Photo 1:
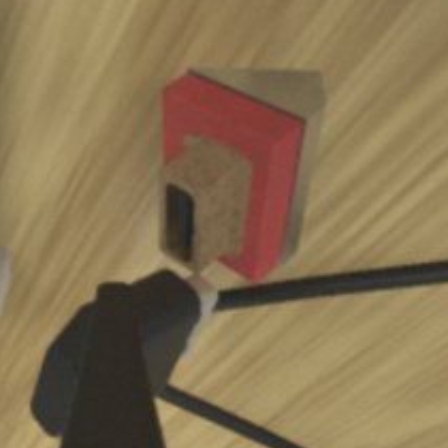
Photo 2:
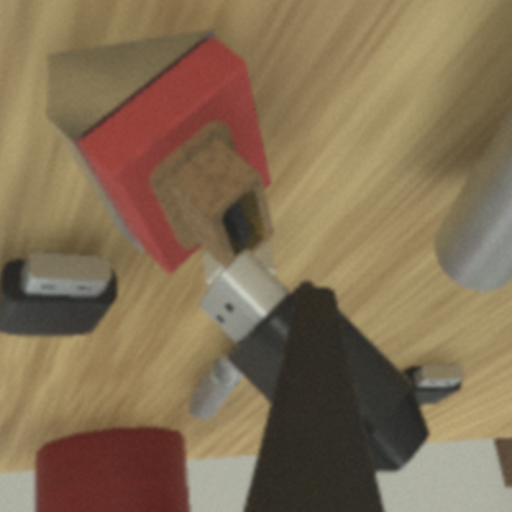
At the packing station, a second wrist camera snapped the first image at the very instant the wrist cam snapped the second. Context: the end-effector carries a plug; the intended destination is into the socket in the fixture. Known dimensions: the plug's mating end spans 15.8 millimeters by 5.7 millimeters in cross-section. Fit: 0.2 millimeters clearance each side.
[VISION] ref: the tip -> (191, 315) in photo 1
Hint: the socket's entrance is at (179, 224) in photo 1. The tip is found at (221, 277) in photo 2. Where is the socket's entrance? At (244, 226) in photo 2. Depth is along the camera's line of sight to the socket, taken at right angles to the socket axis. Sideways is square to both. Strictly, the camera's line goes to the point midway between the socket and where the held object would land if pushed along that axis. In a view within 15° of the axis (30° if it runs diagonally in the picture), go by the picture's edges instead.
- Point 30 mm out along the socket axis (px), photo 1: (44, 332)
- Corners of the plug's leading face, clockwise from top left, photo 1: (195, 269), (221, 291), (188, 358), (164, 336)
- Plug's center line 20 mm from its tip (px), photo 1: (106, 363)
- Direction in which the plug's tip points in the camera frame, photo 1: [0.70, -0.25, 0.67]
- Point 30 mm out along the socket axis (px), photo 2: (404, 370)
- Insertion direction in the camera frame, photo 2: [-0.71, -0.61, 0.35]
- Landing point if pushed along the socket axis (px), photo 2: (182, 241)
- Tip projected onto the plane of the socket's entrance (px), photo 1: (219, 289)
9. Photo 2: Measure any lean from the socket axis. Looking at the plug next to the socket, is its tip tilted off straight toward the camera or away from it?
Its tip is tilted off toward the camera.
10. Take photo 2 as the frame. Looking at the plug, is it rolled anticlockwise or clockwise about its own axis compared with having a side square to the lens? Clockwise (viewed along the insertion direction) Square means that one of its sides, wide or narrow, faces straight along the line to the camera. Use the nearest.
Clockwise
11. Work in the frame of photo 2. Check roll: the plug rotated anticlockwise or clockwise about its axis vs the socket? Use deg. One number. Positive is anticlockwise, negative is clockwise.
-7
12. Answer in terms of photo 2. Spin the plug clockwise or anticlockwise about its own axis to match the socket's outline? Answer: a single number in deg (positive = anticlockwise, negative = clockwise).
+7
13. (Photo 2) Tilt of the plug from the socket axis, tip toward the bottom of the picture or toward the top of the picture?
Up
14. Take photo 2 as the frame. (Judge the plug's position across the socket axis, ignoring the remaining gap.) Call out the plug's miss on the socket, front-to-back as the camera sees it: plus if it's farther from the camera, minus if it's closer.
-11.3 mm
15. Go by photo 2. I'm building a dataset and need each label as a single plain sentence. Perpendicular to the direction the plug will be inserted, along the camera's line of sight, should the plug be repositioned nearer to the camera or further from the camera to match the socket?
It should be repositioned further from the camera.
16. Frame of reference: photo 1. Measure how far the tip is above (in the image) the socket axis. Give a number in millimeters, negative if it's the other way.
-12.7
